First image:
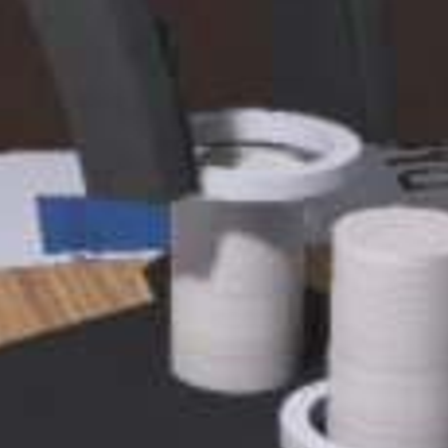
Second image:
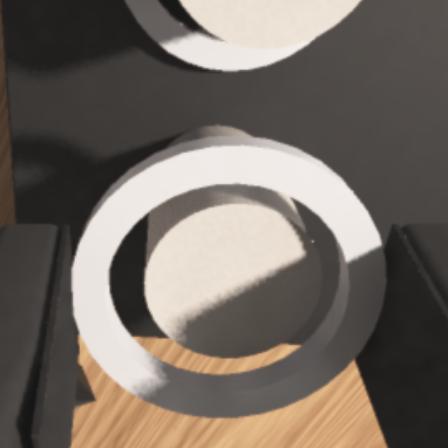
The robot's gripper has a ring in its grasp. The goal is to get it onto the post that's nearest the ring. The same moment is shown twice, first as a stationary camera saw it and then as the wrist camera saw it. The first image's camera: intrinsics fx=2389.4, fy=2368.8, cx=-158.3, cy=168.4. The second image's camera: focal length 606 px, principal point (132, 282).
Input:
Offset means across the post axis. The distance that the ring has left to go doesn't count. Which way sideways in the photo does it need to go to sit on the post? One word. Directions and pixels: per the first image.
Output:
left
